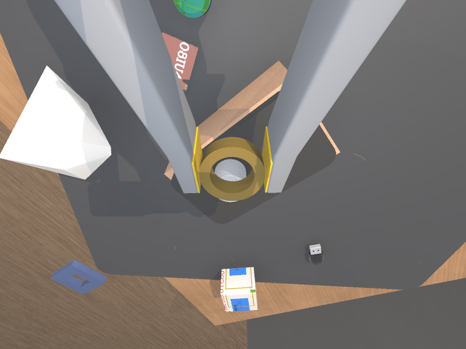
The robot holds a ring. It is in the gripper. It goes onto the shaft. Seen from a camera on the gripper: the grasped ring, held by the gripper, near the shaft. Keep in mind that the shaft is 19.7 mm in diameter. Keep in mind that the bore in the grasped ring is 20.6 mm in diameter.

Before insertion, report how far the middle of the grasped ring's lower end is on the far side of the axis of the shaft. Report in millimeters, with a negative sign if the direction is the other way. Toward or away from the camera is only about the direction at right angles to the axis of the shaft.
-21.6

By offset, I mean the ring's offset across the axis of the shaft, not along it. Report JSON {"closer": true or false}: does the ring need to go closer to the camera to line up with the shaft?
{"closer": false}
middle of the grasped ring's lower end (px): (232, 164)
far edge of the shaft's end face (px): (229, 202)
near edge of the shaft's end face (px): (230, 175)
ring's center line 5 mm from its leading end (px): (232, 170)
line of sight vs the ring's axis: 33°
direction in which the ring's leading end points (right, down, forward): [0.01, -0.57, 0.82]
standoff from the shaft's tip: 7.6 mm
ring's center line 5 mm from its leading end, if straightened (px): (232, 170)
